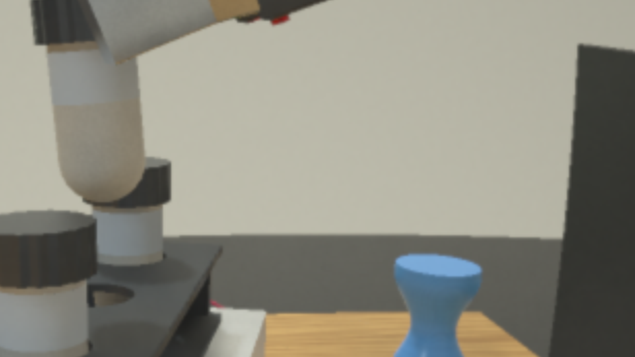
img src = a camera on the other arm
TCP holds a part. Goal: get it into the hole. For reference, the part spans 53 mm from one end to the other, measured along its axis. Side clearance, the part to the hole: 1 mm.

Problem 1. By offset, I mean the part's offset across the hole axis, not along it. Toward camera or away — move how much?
10.2 mm away from the camera.
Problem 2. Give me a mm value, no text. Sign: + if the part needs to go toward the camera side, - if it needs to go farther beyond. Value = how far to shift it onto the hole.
-10.2
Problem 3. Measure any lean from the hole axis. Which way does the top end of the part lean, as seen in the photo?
Left
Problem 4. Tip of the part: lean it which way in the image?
Left
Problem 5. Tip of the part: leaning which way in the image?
Right
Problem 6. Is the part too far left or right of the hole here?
right
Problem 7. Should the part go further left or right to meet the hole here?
left
